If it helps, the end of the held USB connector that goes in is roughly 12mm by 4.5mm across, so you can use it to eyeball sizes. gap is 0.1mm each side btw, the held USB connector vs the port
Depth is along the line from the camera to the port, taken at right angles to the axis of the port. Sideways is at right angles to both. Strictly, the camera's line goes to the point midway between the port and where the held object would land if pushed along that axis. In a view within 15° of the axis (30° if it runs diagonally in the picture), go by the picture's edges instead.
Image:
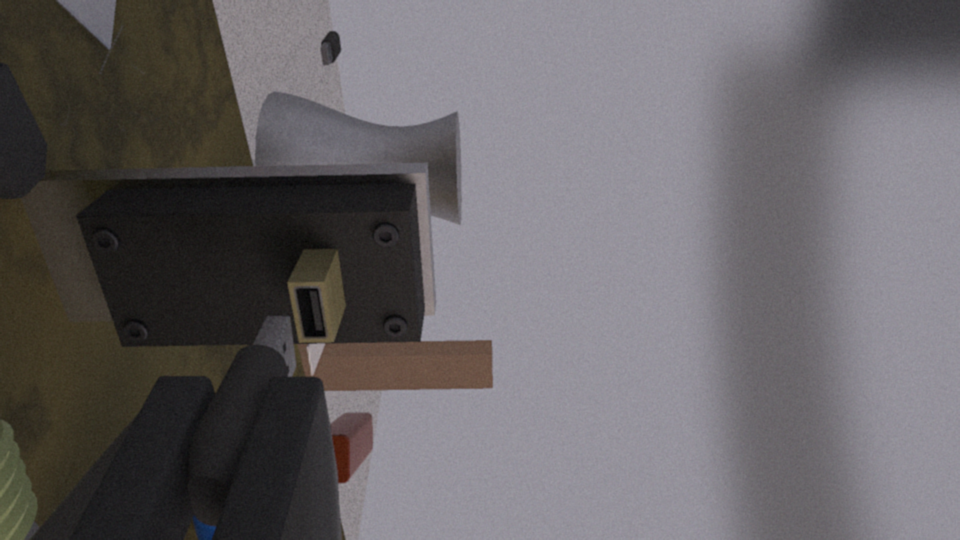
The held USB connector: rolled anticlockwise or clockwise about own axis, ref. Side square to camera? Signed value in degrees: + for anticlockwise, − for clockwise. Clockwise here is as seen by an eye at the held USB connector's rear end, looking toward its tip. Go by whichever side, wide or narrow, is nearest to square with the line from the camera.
25
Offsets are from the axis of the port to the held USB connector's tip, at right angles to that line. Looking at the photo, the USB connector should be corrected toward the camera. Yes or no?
Yes
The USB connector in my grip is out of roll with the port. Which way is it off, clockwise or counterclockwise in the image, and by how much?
Clockwise, by 3°.
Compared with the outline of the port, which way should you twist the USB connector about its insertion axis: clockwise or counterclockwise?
Twist it counterclockwise.
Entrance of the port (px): (311, 313)
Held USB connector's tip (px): (281, 341)
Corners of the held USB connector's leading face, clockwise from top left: (266, 315), (290, 315), (296, 365), (274, 365)
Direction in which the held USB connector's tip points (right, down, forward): [0.00, -0.49, 0.87]
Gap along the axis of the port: 9.8 mm
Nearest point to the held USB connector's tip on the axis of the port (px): (300, 340)
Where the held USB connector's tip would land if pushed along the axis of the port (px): (294, 313)
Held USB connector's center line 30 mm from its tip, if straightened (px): (231, 453)
